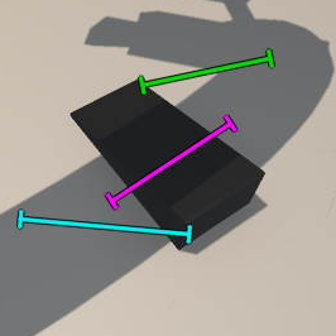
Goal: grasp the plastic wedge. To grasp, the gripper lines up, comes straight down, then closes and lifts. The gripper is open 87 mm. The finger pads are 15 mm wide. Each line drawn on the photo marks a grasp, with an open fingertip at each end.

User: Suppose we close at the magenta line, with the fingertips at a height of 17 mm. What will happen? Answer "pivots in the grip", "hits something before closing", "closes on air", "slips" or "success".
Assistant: success
